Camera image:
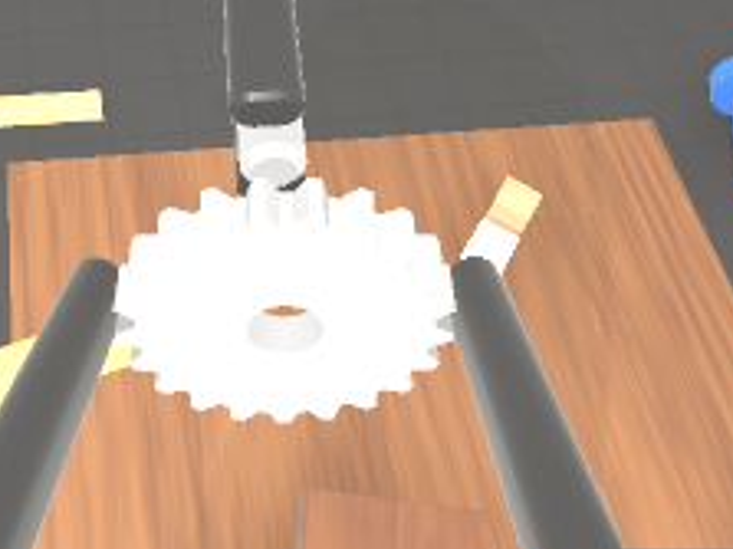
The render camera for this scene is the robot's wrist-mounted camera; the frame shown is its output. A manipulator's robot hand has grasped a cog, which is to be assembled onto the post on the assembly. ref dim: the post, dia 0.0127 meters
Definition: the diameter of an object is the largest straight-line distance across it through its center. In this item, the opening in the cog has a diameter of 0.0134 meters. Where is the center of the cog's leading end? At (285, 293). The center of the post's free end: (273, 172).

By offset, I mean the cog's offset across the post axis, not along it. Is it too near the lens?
No

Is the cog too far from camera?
Yes
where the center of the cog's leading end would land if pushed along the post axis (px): (276, 187)
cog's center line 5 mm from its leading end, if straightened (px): (287, 317)

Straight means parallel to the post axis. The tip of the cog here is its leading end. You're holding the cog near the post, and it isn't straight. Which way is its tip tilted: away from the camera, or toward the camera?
away
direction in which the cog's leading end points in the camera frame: [-0.02, -0.68, 0.74]
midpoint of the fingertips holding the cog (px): (285, 291)

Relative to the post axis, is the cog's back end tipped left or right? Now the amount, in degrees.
3° left

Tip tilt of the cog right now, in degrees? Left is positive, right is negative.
-3°
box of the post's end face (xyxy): [250, 157, 297, 187]
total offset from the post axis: 4.6 mm
